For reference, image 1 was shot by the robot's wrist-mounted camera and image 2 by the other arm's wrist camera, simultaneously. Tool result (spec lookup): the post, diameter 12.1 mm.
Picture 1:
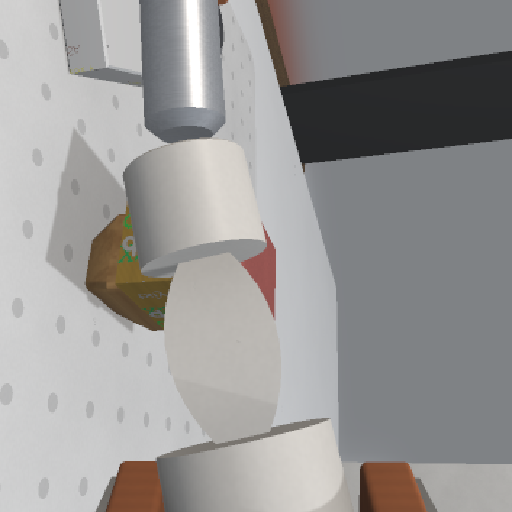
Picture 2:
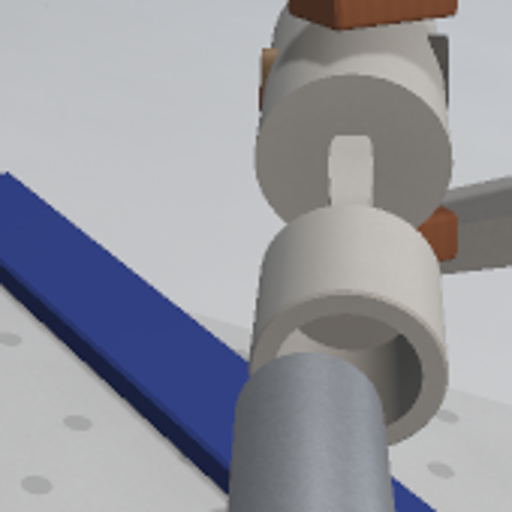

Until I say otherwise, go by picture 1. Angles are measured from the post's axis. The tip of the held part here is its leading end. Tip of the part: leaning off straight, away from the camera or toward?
Away

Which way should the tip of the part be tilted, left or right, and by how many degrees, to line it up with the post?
Right, 8.7 degrees

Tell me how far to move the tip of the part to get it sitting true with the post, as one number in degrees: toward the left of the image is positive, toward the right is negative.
-8.7°

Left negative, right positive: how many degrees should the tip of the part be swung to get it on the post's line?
8.7°

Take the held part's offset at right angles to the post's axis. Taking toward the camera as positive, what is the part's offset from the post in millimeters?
3 mm

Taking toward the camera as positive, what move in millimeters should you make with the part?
-3 mm
